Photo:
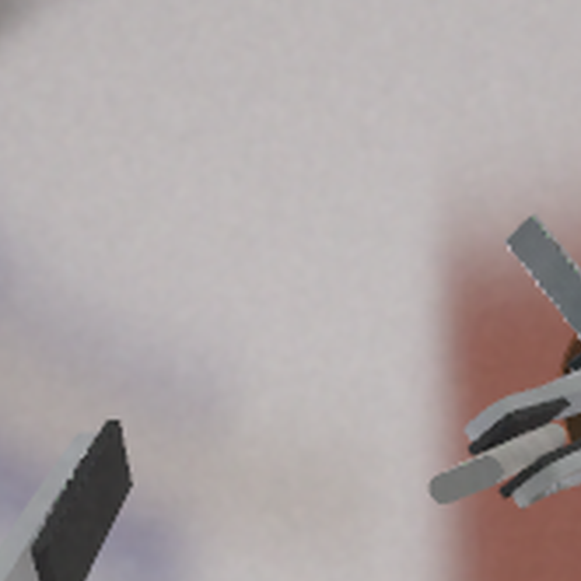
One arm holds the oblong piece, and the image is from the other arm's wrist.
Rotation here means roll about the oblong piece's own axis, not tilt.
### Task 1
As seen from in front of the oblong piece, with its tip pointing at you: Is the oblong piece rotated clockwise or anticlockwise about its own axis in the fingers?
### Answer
clockwise
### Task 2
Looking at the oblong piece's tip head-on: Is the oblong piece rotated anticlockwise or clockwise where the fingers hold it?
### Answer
clockwise
